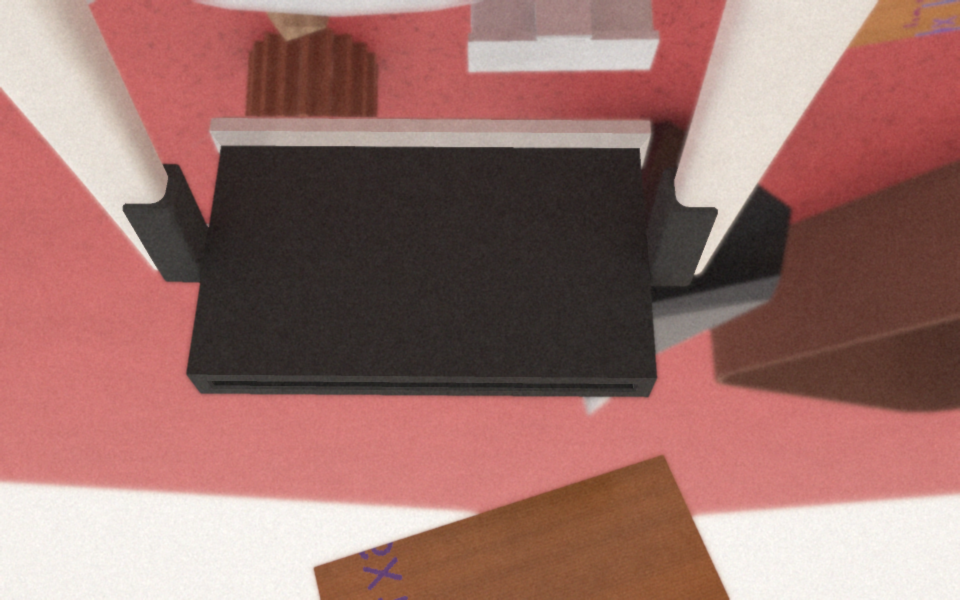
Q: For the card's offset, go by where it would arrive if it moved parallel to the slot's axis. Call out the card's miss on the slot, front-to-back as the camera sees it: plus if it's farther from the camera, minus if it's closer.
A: +21.7 mm
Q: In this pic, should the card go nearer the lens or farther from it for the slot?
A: Nearer
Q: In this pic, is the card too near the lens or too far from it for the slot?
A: Too far
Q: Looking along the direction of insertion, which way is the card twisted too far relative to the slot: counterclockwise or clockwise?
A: counterclockwise
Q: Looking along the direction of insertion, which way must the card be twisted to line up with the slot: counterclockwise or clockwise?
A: clockwise
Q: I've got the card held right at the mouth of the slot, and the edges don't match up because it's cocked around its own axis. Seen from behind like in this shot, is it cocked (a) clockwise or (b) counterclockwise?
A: b
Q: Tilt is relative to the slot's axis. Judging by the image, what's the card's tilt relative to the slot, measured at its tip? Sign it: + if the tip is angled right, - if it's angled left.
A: -18°
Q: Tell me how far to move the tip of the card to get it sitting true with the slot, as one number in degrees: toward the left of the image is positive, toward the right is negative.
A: -18°
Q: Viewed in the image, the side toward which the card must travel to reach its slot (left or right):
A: Left
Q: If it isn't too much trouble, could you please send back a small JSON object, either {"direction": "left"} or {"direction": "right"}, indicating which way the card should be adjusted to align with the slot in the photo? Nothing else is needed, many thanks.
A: {"direction": "left"}
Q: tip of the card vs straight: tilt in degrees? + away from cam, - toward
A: +8°
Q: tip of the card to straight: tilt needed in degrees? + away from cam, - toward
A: -8°
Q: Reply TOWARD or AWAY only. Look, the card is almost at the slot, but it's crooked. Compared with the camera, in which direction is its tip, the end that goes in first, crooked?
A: AWAY
